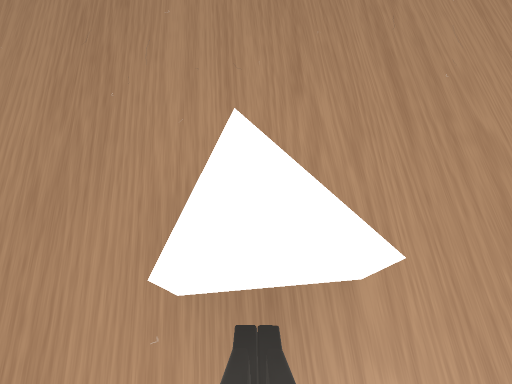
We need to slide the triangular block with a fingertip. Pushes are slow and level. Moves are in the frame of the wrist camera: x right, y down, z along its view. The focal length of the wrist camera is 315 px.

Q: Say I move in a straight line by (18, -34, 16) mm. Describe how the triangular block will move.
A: It slides, and turns counterclockwise by about 25° (seen from above).

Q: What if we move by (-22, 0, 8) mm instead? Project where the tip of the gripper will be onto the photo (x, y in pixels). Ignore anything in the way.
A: (199, 338)
